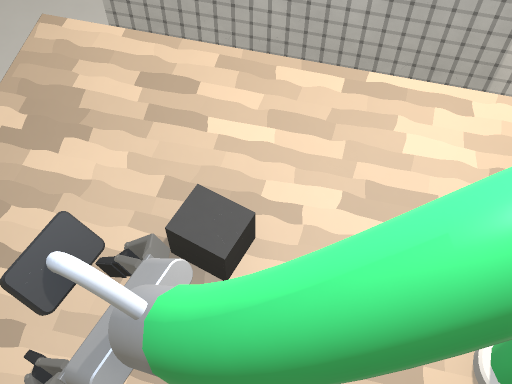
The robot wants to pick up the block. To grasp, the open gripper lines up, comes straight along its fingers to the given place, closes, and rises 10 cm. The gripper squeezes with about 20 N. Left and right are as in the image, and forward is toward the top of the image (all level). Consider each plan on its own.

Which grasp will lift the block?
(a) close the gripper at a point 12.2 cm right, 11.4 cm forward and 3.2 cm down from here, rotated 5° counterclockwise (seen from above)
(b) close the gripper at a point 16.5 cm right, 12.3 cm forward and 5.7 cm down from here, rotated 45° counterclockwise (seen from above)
(a)

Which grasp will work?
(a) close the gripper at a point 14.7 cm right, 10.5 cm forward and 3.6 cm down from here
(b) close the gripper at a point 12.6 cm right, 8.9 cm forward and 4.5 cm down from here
(a)

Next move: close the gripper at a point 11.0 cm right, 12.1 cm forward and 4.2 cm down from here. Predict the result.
It's held firmly, and lifts cleanly.
